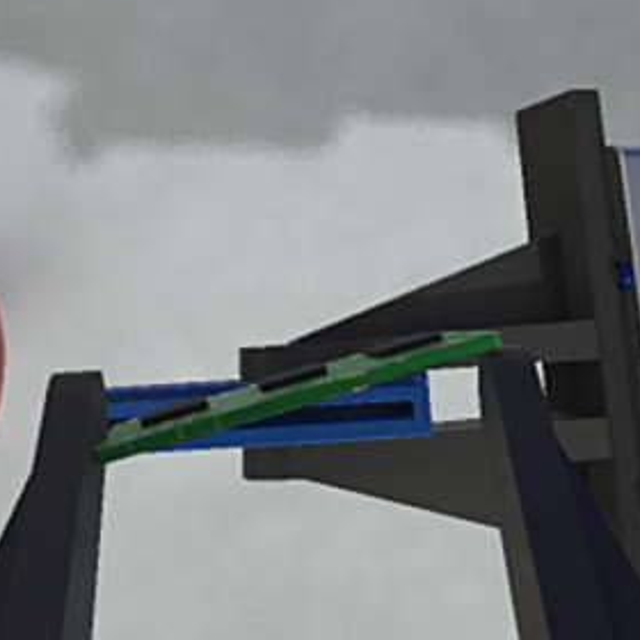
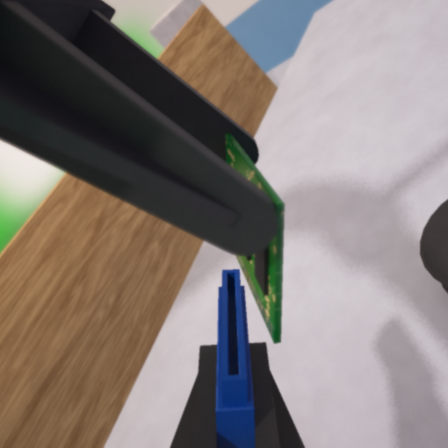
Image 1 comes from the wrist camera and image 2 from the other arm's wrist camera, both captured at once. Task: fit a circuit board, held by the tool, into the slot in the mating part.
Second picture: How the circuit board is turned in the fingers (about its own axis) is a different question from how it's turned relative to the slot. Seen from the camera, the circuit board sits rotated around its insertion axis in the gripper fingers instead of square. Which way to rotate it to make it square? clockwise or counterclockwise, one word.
clockwise

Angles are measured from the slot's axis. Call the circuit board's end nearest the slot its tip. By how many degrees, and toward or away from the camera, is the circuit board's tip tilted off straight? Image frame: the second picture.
4 degrees, away from the camera.

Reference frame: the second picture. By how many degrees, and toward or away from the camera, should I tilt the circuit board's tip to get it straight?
4 degrees, toward the camera.

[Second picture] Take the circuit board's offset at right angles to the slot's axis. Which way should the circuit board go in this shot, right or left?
It should go left.

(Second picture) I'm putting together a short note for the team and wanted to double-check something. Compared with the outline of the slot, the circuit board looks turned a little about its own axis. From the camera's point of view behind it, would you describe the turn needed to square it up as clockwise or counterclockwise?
Clockwise

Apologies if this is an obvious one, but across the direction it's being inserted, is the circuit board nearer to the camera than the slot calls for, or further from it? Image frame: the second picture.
nearer

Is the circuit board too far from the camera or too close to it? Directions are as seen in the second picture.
Too close to the camera, by 4 mm.

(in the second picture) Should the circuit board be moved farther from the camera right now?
Yes
